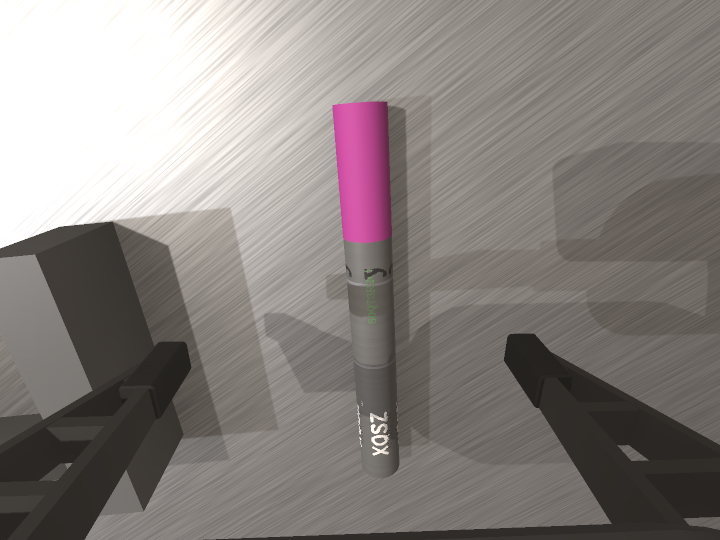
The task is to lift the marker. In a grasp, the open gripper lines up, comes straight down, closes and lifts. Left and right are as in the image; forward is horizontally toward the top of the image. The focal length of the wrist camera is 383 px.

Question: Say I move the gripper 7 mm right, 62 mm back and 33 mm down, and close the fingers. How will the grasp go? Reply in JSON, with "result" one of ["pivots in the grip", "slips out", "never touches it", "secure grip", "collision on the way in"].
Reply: {"result": "secure grip"}

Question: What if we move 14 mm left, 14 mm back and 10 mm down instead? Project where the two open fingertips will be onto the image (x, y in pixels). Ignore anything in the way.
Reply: (164, 374) and (444, 367)

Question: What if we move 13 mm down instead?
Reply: (205, 332) and (489, 325)
